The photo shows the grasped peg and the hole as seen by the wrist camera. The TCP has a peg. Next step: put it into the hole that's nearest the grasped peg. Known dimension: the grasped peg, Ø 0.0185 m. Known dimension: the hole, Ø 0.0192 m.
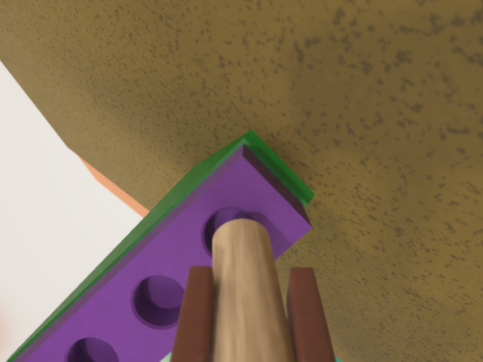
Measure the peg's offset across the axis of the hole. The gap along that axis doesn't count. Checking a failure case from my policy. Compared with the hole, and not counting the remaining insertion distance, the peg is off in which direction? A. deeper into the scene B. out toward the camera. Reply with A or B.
B

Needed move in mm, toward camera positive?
-1.7 mm

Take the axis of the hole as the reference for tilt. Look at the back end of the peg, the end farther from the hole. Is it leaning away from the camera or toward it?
Away

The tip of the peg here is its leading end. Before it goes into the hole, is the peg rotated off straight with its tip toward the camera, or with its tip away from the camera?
It's rotated with its tip toward the camera.

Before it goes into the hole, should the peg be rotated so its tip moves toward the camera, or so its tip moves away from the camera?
It should be rotated so its tip moves away from the camera.

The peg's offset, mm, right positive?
3.1 mm

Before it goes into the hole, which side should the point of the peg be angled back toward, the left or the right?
It should be angled back toward the right.
